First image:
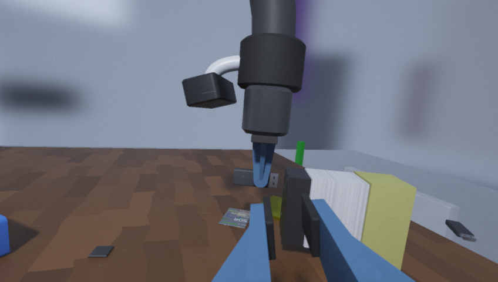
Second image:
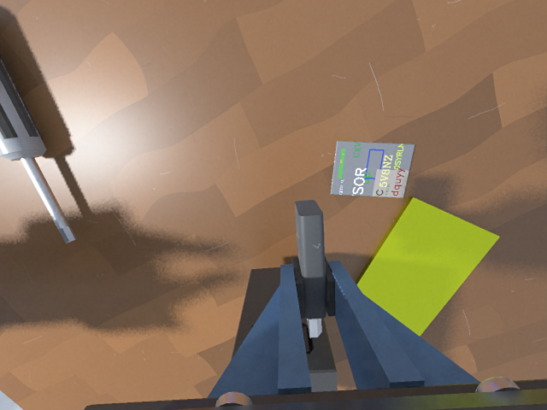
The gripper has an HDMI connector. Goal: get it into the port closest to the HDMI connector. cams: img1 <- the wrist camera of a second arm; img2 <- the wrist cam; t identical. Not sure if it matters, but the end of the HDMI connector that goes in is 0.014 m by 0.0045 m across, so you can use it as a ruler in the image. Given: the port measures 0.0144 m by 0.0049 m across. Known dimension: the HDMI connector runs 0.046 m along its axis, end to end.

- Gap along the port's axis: 7 mm
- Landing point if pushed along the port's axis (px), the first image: (284, 181)
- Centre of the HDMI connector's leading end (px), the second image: (313, 322)
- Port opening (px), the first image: (284, 181)
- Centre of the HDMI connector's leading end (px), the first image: (277, 180)
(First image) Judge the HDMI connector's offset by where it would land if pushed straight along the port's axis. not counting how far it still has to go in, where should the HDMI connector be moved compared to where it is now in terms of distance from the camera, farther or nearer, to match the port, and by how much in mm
nearer, 3 mm
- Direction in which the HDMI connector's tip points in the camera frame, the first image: [0.99, 0.09, -0.06]
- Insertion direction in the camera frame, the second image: [0.10, 0.95, 0.28]
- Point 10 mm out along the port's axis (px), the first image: (274, 180)
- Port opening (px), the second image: (305, 336)
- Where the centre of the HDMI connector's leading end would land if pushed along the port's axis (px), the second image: (314, 336)
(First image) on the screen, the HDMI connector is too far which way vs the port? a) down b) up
b
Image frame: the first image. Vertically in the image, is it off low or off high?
High
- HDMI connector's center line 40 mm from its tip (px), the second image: (308, 223)
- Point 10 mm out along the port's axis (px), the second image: (304, 315)
